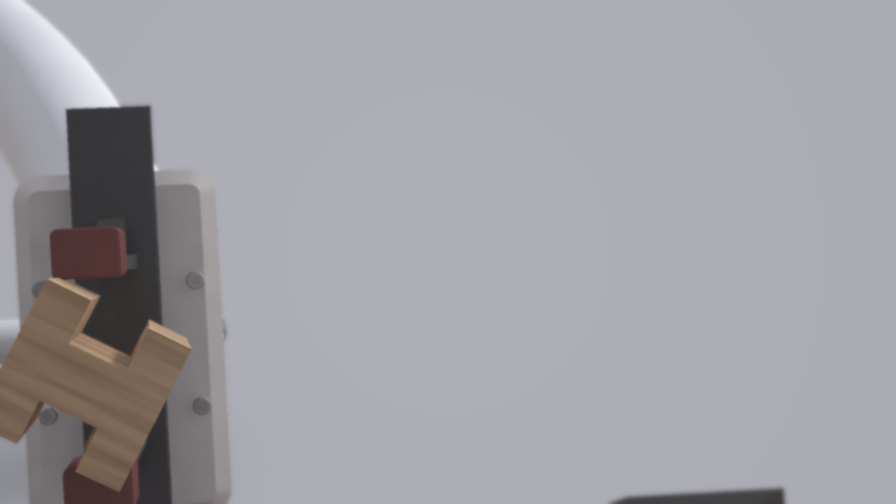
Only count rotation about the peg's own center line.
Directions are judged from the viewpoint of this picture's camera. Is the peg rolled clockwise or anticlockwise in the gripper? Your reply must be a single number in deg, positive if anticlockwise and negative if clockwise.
-30

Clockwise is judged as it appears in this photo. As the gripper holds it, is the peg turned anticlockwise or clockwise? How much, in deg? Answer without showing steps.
Clockwise, 30 degrees

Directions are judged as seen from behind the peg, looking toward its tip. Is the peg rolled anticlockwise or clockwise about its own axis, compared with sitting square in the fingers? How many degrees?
Anticlockwise, 30 degrees
